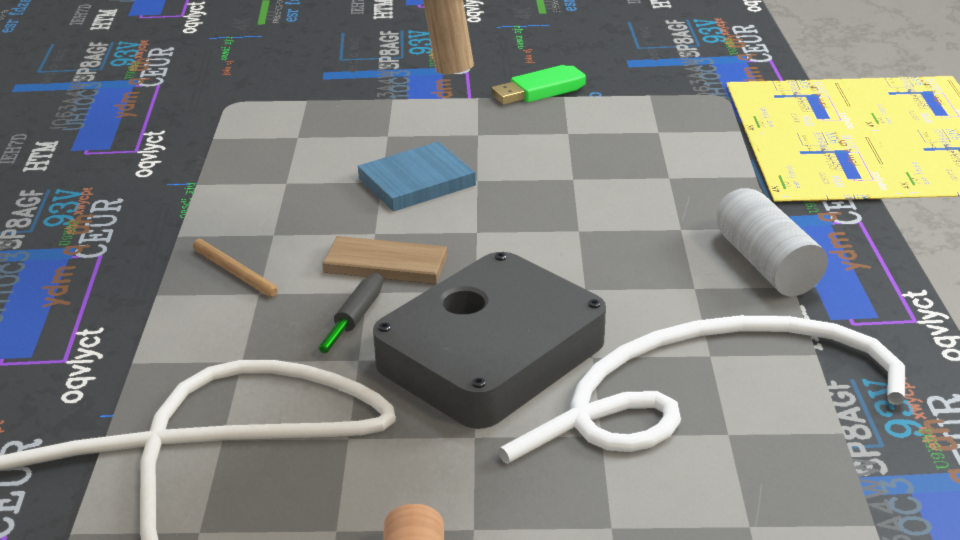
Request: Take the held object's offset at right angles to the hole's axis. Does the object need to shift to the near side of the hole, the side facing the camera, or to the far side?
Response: near
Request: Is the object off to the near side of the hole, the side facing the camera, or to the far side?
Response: far
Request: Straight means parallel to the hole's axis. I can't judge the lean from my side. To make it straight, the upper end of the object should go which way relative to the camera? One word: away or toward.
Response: toward
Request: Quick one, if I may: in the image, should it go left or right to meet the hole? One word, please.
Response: right
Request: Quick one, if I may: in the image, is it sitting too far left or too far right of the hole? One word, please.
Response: left
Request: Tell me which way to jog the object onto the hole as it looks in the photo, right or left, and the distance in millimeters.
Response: Right, 0.6 millimeters
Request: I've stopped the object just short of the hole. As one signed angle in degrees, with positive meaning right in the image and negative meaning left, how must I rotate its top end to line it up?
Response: 8°
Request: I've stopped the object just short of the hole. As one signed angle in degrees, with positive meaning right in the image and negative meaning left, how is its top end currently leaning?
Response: -8°
